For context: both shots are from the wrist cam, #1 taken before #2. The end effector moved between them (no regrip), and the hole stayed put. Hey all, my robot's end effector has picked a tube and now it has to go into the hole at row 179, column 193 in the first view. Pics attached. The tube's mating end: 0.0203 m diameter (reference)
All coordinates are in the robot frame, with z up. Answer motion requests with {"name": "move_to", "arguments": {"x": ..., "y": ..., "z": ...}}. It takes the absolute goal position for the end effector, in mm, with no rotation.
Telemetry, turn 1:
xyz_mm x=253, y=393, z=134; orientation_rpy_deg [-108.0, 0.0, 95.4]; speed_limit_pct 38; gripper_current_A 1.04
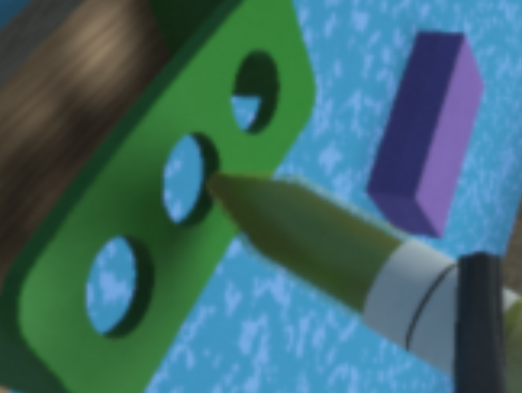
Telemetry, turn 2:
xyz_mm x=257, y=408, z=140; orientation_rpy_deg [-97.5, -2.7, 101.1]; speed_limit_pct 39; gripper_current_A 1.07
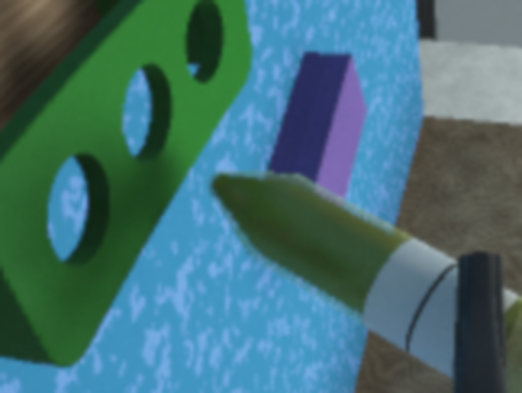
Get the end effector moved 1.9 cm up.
{"name": "move_to", "arguments": {"x": 257, "y": 408, "z": 159}}
